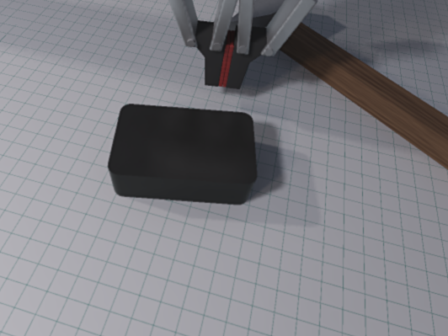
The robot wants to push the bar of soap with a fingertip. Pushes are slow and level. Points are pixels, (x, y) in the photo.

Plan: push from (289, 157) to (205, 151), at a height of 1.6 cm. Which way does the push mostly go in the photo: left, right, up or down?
left

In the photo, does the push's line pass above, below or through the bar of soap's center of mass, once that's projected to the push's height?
Through it

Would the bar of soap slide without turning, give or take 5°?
Yes.
